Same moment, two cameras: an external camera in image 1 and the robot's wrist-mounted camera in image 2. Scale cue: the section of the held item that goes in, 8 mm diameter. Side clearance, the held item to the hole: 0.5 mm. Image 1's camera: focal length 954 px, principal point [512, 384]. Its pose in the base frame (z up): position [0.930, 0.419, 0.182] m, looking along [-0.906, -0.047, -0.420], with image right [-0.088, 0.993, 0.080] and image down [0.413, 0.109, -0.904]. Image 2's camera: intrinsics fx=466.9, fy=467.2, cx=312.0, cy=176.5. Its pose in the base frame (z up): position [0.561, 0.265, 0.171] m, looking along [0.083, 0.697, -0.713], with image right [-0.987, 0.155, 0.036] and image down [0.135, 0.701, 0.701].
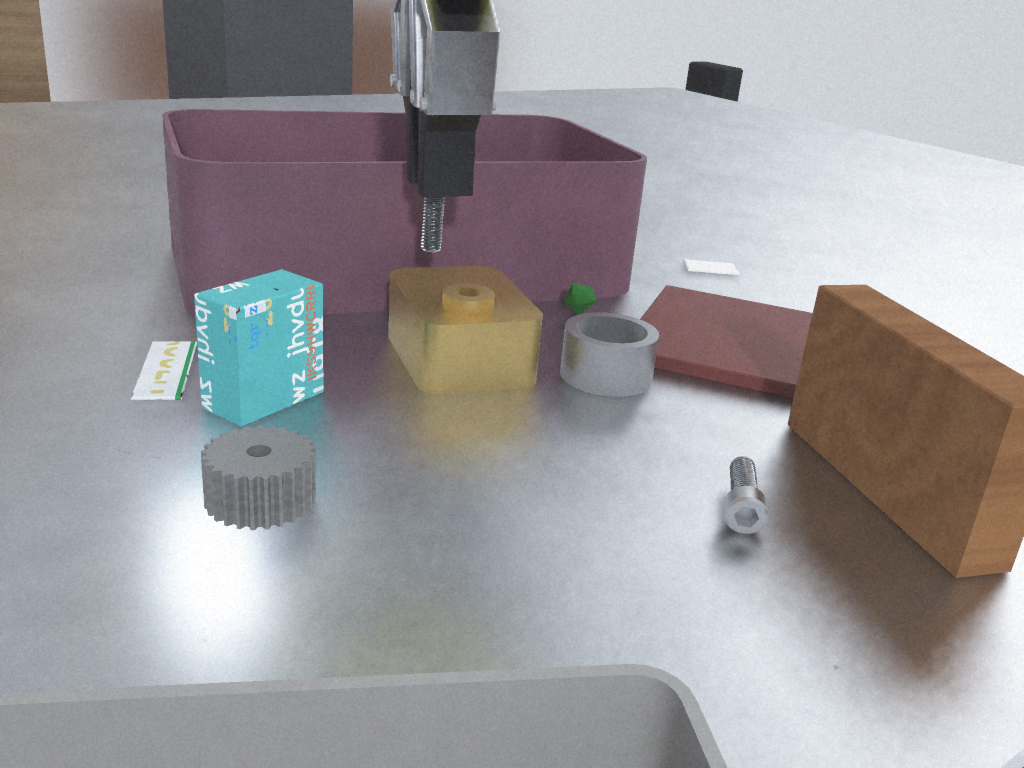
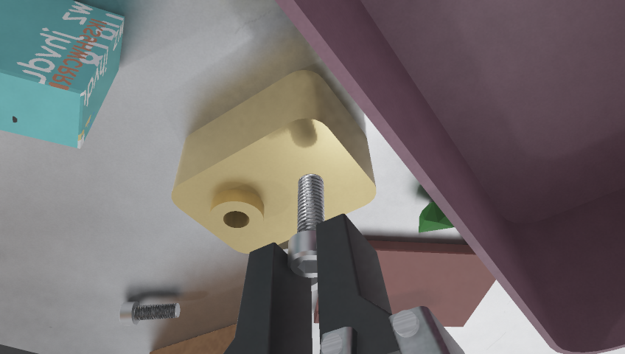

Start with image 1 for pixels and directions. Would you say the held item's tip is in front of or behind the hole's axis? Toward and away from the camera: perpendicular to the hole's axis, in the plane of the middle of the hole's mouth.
Behind

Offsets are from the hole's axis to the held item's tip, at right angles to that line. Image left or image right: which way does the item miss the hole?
Image left

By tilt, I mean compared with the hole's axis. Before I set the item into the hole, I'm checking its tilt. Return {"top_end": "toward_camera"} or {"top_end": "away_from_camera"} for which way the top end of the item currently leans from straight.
{"top_end": "toward_camera"}

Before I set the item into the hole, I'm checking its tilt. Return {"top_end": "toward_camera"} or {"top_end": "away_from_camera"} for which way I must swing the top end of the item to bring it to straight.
{"top_end": "away_from_camera"}

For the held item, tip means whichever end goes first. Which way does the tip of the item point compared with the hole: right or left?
Left

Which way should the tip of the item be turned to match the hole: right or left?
Right
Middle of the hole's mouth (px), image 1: [468, 292]
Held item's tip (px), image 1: [430, 249]
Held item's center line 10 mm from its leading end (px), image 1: [432, 224]
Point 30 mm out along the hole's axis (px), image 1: [473, 211]
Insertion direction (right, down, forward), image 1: [-0.08, 0.90, 0.42]
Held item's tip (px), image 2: [310, 181]
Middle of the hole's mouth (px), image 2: [236, 219]
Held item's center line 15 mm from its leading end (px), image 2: [311, 221]
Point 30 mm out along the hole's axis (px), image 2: [228, 296]
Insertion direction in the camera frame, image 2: [-0.04, -0.70, 0.71]
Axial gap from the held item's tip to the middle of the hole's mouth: 5.7 mm
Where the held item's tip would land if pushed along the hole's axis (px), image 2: [310, 168]
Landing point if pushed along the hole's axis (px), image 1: [430, 263]

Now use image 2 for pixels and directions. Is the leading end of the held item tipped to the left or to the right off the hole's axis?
Right
